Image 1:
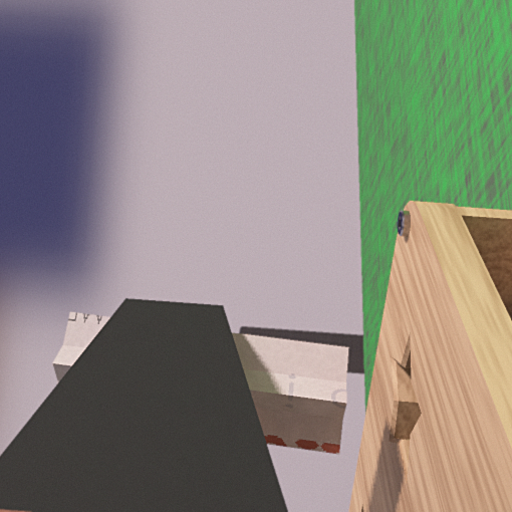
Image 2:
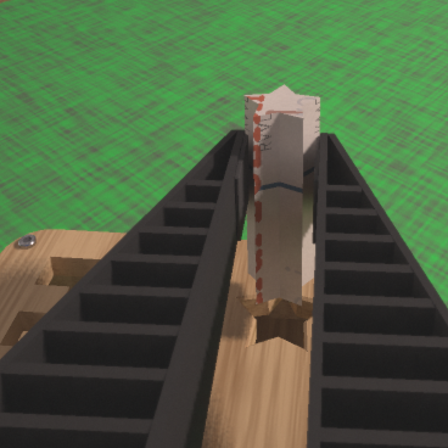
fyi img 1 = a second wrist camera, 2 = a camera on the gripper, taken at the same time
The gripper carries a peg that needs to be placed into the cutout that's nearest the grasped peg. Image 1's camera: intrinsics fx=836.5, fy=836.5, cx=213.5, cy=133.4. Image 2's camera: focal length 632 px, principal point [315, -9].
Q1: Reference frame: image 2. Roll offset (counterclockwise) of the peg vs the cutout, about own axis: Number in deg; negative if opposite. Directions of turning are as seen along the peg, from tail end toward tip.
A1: 1
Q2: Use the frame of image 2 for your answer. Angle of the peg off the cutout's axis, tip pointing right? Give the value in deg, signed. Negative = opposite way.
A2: 0
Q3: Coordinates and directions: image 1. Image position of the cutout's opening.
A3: [402, 404]
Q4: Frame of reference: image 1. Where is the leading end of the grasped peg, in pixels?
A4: [342, 399]
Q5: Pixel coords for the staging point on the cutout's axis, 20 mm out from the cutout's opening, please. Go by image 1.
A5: [277, 395]
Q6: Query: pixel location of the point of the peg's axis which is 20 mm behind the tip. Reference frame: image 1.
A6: [218, 382]
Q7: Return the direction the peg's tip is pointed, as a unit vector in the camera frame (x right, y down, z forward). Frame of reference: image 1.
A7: [0.99, 0.10, -0.10]
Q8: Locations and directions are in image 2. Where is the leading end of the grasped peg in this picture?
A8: [281, 282]
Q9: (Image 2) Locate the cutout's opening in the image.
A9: [280, 312]
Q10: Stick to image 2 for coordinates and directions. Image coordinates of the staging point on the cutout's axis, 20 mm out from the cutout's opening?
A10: [280, 247]
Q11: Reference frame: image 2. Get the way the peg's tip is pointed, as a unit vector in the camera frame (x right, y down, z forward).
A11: [-0.01, 0.96, 0.29]
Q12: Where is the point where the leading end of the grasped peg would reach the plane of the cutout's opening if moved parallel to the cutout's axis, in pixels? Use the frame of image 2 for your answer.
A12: [281, 312]
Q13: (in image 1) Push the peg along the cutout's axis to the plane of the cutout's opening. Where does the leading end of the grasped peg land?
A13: [403, 403]
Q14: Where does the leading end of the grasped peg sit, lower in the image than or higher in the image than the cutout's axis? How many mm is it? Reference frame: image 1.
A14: 0 mm
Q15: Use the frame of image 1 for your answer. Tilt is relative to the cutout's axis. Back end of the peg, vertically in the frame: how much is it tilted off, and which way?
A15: 3°, up
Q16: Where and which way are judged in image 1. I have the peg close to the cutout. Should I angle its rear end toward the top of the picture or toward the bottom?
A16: Bottom
